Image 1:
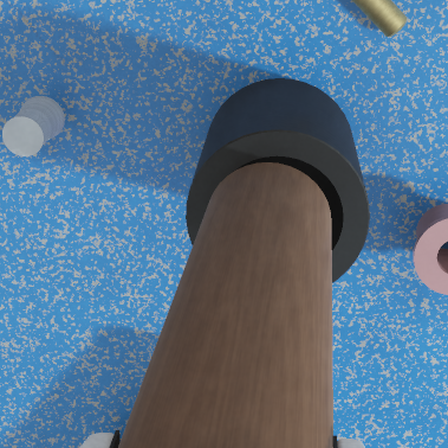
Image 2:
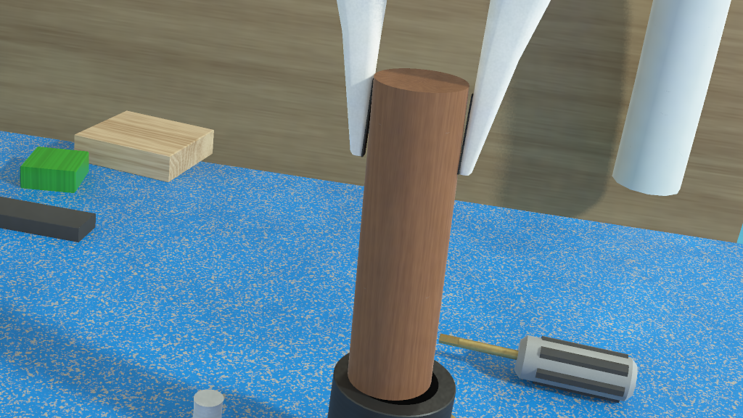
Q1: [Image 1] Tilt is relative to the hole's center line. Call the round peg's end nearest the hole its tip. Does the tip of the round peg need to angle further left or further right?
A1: Further left
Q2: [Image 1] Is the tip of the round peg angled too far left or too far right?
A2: Too far right
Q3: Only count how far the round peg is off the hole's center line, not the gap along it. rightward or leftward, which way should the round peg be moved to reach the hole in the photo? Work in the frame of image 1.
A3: rightward
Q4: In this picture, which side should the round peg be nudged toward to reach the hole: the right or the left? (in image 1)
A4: It should be nudged toward the right.
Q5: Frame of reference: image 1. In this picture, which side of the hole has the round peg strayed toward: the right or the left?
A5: It has strayed toward the left.
